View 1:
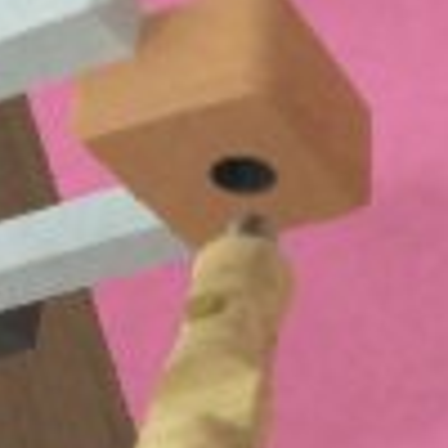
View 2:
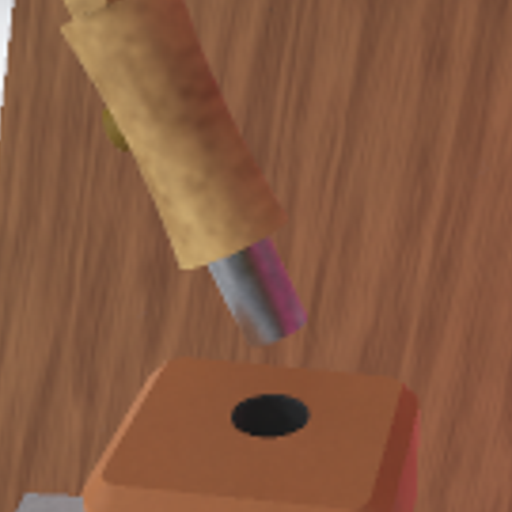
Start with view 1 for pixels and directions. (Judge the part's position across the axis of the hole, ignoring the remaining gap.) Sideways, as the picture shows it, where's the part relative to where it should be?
Too far right
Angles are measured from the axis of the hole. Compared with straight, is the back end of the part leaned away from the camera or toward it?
Toward the camera
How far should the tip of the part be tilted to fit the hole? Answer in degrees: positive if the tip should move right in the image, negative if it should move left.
-6°
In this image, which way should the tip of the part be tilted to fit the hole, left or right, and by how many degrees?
Left, 6 degrees
